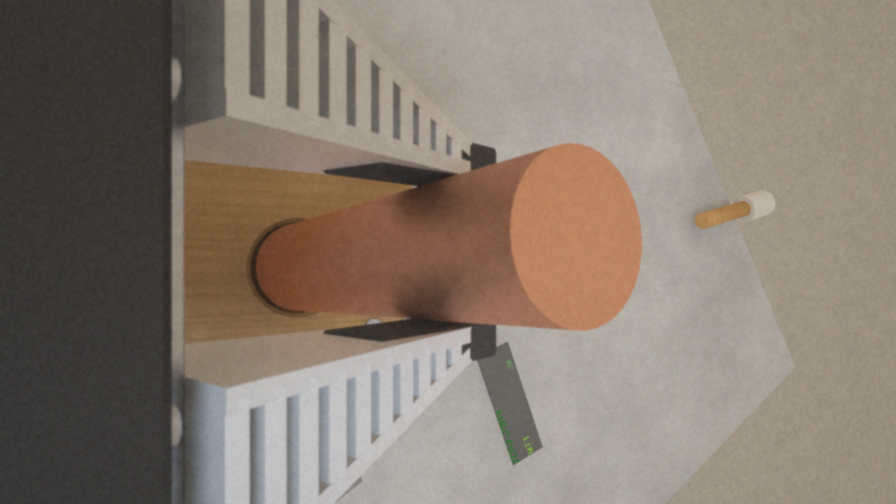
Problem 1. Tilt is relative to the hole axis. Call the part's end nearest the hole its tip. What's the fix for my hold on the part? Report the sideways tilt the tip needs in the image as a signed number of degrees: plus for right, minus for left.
8.2°
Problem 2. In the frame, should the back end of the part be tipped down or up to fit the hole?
down
